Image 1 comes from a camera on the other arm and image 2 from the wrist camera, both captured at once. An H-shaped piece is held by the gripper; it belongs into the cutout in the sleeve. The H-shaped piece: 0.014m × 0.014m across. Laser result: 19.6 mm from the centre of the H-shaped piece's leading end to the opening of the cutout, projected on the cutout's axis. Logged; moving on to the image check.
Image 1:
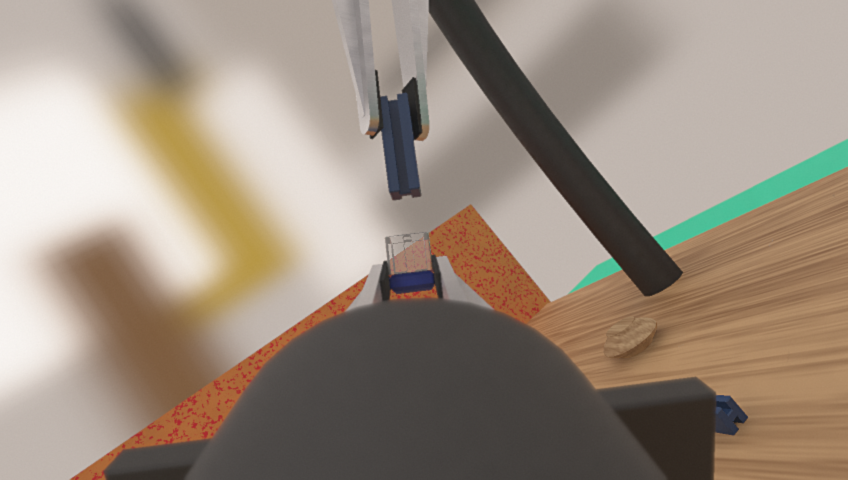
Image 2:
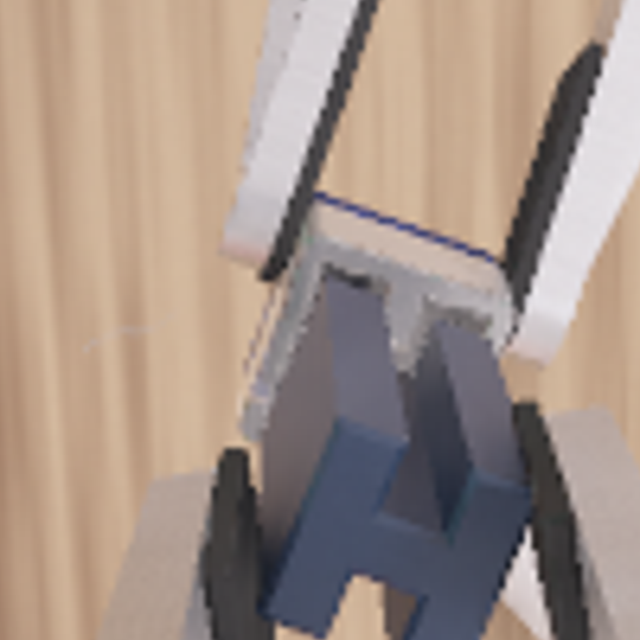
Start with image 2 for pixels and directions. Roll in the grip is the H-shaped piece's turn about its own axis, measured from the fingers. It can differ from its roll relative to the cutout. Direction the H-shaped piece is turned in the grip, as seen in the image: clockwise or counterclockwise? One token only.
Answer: clockwise
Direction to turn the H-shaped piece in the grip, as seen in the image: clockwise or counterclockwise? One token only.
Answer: counterclockwise
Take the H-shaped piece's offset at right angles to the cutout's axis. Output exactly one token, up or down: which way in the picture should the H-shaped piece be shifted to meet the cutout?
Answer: down
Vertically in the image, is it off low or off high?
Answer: High
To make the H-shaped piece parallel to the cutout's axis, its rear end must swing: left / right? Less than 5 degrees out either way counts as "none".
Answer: none
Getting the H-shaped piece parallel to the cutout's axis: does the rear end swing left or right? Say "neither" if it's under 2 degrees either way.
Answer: neither
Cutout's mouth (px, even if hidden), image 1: (407, 238)
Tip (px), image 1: (405, 194)
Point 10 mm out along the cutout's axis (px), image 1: (404, 217)
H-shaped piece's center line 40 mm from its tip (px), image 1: (395, 114)
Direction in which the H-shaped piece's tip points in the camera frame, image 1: [0.13, 0.97, -0.18]
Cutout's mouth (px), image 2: (377, 371)
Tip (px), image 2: (374, 387)
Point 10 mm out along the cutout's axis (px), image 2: (379, 398)
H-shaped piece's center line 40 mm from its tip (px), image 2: (395, 528)
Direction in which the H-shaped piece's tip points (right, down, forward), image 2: [-0.09, -0.19, 0.98]
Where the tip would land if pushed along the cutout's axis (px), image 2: (370, 335)
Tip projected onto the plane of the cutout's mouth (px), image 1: (410, 236)
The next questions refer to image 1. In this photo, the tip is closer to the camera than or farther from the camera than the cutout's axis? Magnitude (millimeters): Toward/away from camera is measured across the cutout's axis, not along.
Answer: Closer, 2.8 mm
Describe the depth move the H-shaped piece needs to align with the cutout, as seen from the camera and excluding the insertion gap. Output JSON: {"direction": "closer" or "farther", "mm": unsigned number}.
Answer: {"direction": "farther", "mm": 2.8}
